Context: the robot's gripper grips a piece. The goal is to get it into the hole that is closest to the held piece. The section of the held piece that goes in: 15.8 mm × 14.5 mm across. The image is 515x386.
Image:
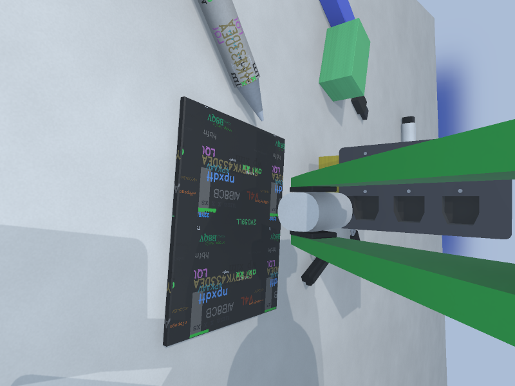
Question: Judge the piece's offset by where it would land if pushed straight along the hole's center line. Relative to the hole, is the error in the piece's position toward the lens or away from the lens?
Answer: Away from the lens
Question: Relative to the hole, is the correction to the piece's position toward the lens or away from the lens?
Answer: Toward the lens
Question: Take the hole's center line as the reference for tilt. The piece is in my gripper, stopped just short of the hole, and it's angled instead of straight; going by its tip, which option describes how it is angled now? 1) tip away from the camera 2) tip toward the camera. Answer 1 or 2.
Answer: 2
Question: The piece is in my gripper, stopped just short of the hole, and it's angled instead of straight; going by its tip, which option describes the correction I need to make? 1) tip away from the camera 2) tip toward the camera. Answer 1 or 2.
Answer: 1
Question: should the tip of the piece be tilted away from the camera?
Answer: yes
